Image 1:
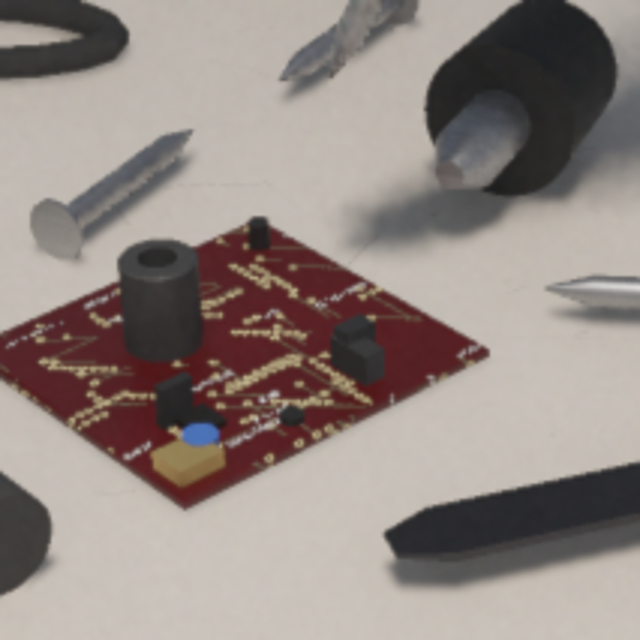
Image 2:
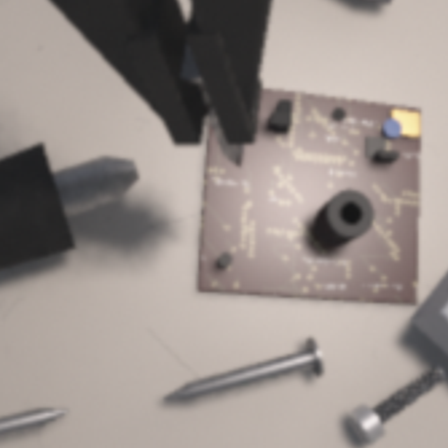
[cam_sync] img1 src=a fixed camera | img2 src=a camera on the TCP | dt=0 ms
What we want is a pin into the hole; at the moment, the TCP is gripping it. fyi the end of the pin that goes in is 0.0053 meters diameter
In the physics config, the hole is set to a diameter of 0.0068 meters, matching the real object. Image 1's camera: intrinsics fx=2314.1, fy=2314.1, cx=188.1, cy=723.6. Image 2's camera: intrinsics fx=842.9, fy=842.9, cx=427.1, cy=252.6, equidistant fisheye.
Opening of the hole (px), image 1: (157, 257)
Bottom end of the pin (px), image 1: (329, 78)
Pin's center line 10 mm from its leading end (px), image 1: (354, 25)
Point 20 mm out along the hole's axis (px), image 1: (149, 147)
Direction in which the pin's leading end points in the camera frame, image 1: [-0.38, 0.71, 0.59]
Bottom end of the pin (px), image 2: (239, 166)
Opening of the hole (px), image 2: (351, 213)
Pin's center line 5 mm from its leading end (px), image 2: (235, 155)
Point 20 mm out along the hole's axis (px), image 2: (373, 198)
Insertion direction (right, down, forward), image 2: [-0.36, 0.15, 0.92]
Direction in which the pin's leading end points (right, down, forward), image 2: [0.00, 0.40, 0.91]
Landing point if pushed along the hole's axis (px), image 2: (227, 186)
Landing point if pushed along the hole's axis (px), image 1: (331, 196)

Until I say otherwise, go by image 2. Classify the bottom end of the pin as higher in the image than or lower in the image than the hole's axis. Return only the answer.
Higher

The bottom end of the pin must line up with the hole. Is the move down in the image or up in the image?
Down

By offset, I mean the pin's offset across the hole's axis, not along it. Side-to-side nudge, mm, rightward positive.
34.4 mm

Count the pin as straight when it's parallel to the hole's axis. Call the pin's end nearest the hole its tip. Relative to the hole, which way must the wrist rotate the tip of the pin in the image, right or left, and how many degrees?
Left, 20 degrees

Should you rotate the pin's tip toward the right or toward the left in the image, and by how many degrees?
Toward the left, 20°

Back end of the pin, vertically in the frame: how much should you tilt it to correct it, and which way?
15°, down

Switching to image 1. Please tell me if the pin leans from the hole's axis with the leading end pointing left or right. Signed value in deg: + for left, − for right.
26

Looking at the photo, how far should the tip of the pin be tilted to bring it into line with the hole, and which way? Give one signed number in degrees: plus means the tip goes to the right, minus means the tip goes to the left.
26°
